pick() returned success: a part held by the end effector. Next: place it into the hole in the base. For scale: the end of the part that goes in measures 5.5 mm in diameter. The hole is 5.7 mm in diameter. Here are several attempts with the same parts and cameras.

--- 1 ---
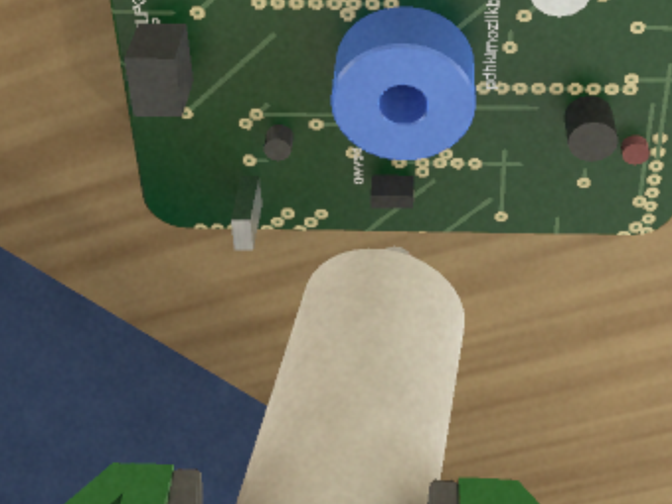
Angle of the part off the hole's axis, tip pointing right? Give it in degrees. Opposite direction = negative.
+7
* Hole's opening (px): (403, 105)
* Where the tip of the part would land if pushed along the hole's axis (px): (405, 78)

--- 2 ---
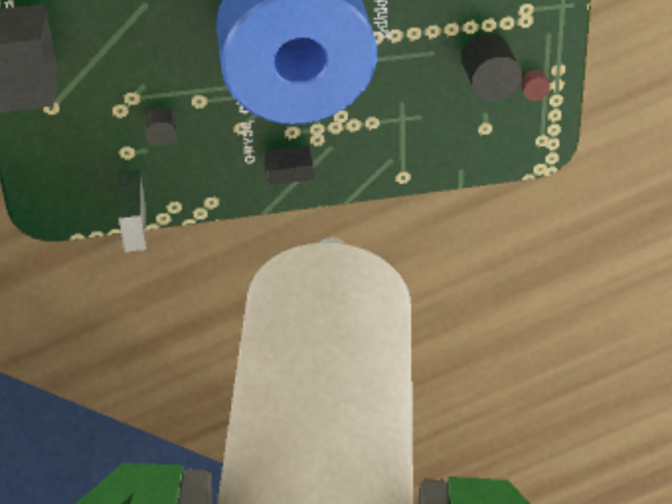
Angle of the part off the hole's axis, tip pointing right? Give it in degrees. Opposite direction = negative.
+11
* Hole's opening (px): (300, 61)
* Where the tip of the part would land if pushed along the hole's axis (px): (301, 109)

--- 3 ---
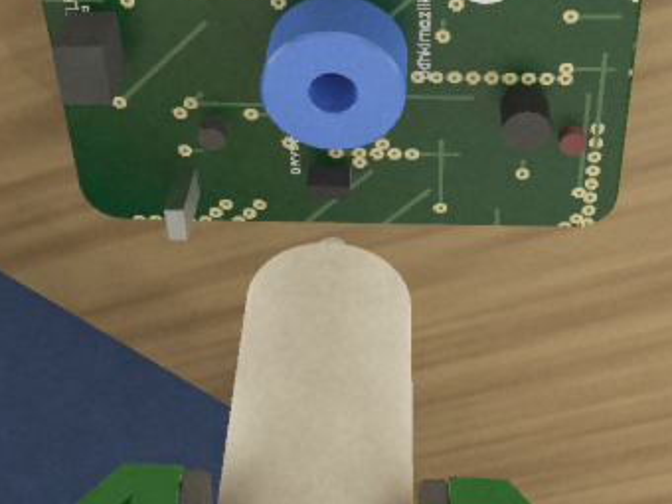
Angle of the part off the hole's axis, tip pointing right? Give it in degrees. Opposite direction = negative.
-2
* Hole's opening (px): (332, 94)
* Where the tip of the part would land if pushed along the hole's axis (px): (352, 74)

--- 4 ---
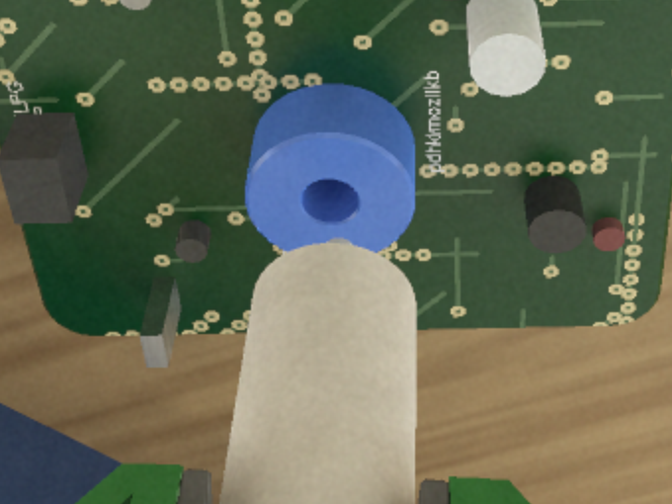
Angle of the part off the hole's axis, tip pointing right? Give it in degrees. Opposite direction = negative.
+1
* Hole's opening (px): (329, 202)
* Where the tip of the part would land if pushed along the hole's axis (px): (342, 203)

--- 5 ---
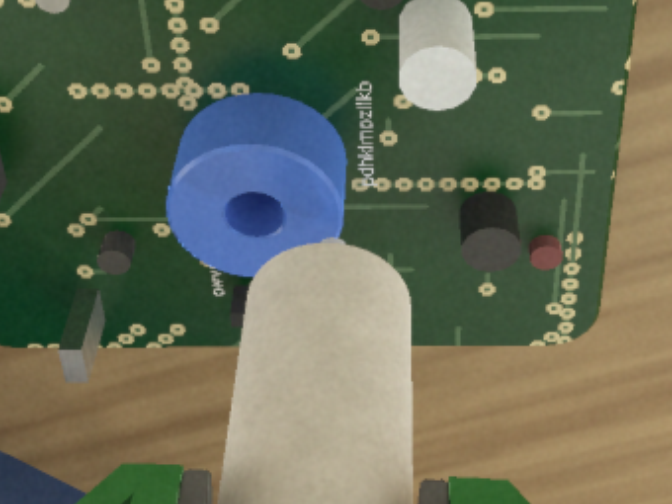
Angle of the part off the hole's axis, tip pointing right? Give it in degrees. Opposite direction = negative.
0
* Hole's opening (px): (254, 216)
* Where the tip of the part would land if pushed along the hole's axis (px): (333, 230)

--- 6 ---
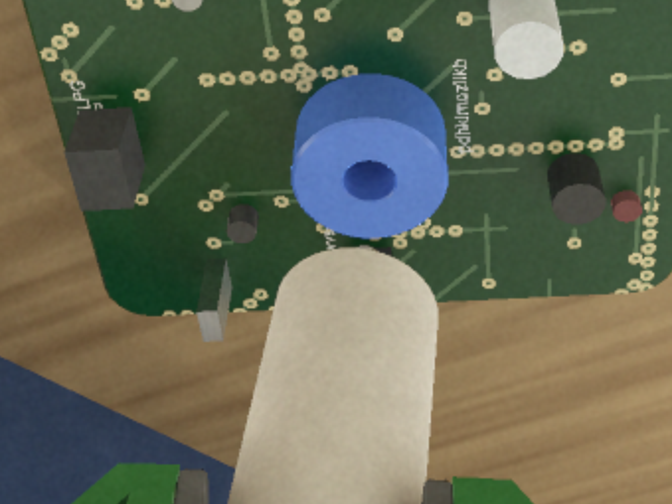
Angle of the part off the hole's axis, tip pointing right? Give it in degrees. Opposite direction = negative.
+5
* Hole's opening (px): (369, 182)
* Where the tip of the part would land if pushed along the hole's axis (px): (368, 151)

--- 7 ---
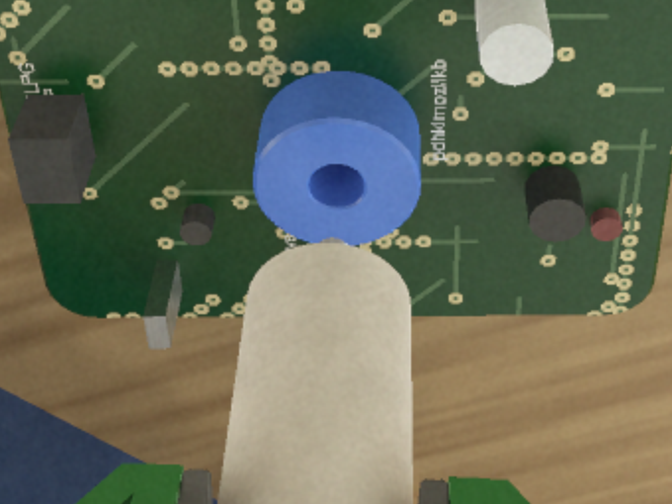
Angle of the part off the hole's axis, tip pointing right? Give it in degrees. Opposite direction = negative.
0
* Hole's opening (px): (336, 187)
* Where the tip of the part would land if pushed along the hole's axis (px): (336, 187)

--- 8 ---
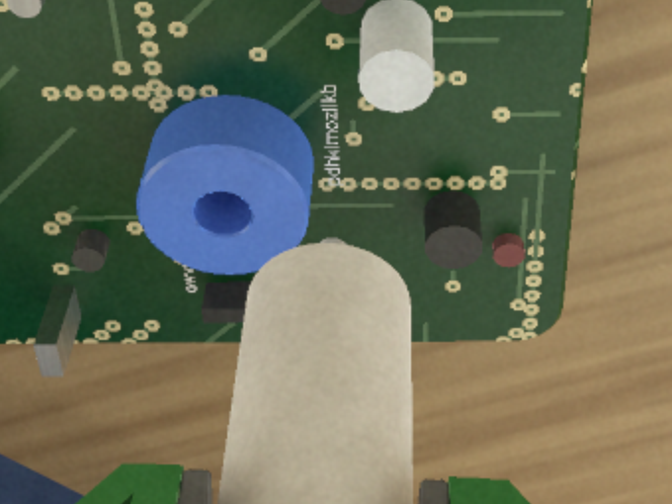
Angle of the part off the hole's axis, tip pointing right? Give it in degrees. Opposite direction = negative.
0
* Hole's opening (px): (222, 214)
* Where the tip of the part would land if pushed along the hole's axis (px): (335, 211)
